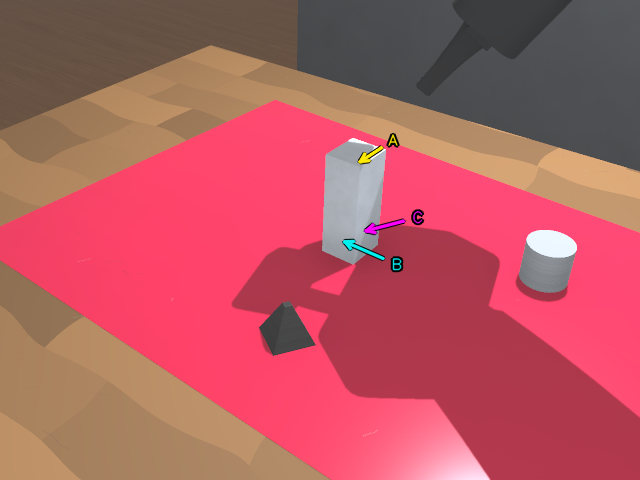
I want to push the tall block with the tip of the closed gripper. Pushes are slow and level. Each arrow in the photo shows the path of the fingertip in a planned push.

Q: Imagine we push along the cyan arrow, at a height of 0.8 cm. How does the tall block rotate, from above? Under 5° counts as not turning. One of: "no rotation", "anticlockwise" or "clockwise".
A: clockwise

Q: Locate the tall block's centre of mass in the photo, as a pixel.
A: (353, 201)
